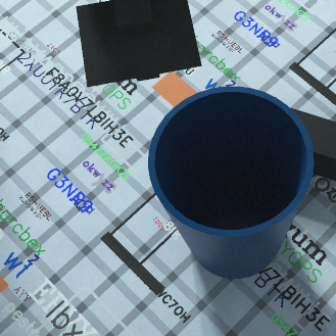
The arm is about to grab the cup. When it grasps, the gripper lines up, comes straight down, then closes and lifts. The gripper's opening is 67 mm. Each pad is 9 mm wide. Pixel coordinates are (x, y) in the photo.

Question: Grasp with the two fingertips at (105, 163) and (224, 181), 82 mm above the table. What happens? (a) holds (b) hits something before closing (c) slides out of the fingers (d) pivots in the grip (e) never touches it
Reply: a
